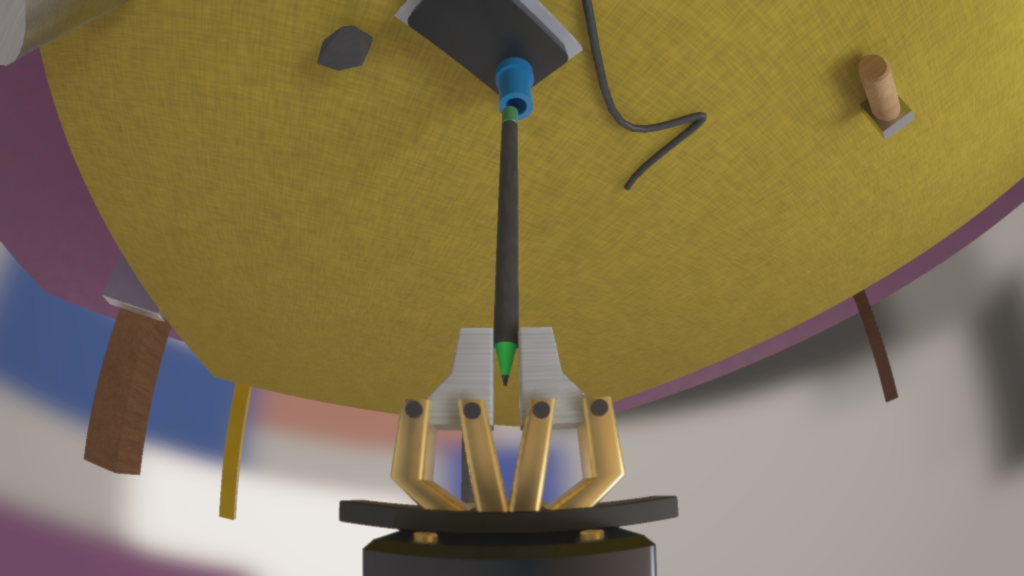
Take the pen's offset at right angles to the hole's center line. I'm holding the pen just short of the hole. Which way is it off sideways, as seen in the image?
Left.
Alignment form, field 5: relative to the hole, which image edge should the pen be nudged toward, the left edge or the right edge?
Right edge
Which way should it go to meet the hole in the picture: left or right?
Right
